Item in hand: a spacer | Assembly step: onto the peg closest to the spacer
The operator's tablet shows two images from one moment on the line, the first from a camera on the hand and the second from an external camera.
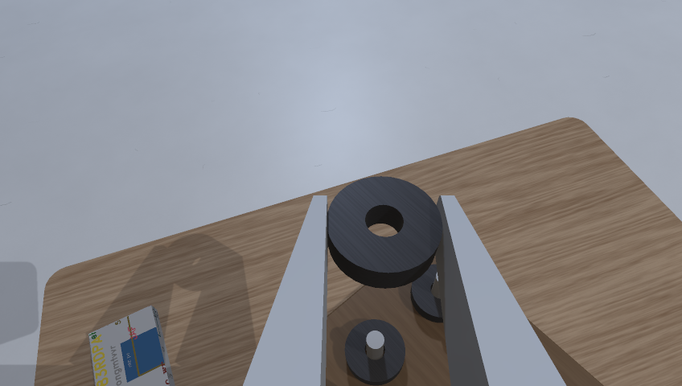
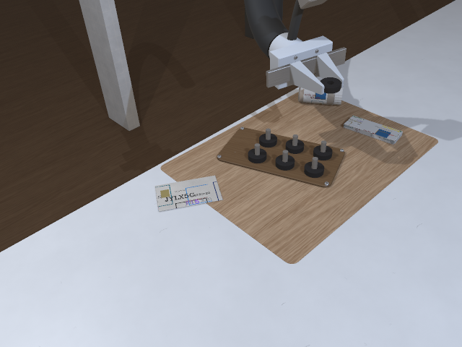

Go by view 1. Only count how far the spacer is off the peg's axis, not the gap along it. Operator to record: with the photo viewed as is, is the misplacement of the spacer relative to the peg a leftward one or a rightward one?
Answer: Rightward

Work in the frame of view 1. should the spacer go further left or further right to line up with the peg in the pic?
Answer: further left

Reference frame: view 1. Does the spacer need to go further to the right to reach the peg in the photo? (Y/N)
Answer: N

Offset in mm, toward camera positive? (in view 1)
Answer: -0.9 mm

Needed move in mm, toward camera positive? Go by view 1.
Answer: 0.9 mm

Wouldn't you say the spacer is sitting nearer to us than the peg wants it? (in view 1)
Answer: No
